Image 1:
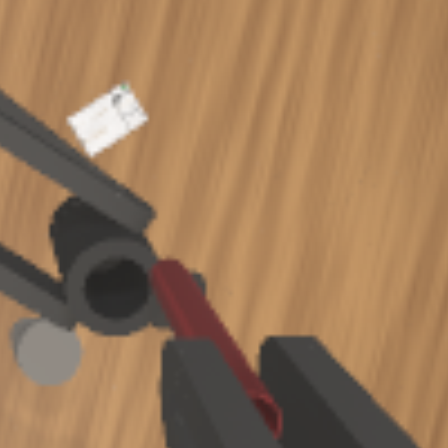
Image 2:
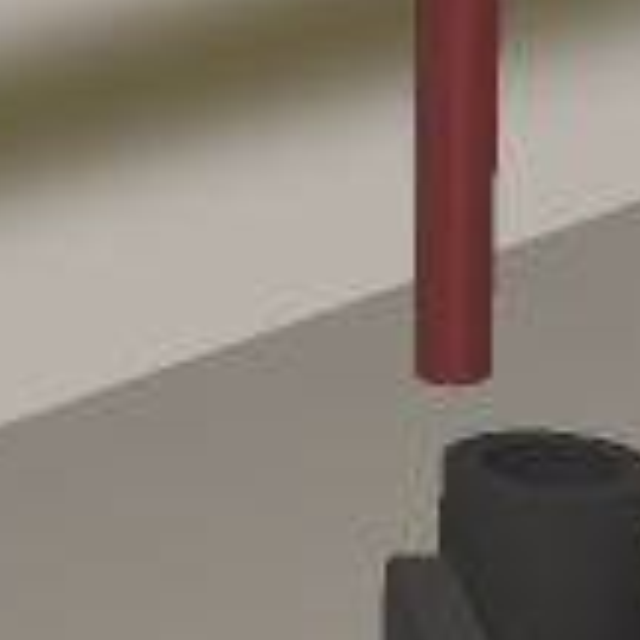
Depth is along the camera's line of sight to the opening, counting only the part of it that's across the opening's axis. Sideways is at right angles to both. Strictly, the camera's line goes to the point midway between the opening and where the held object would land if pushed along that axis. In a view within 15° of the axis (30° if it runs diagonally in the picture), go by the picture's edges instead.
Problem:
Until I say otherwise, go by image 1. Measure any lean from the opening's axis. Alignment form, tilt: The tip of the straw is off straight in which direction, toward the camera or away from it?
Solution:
The tip is off straight by 7° away from the camera.
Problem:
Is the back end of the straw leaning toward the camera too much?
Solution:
Yes
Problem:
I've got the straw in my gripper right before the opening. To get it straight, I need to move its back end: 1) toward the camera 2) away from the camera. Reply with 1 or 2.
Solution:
2
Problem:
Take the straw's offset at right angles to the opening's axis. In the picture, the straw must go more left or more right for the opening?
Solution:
More left
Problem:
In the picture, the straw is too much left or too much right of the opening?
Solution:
Too much right
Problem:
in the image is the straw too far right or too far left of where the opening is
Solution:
too far right
